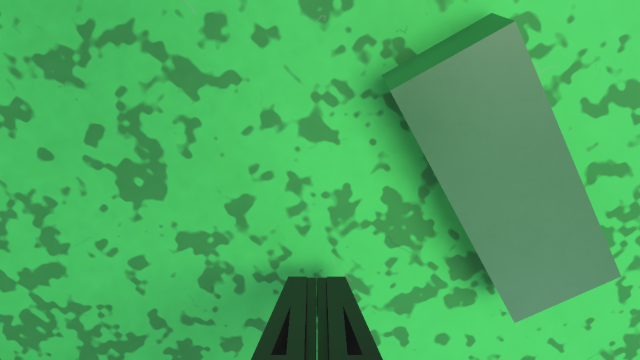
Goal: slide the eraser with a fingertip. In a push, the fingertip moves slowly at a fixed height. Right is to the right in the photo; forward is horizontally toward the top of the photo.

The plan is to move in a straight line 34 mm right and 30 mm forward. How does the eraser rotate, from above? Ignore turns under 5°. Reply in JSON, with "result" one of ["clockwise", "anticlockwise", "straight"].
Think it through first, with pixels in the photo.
The push goes from [316, 295] to [485, 170].
In the photo, it goes mostly right.
The center of mass is at [503, 177]. Projected to the push's height, it's at [506, 181].
The push's line passes above the center of mass.
Pushing right, above the center of mass, turns it clockwise.
Answer: {"result": "clockwise"}

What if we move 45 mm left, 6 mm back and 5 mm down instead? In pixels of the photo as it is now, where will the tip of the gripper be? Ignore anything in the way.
[128, 304]
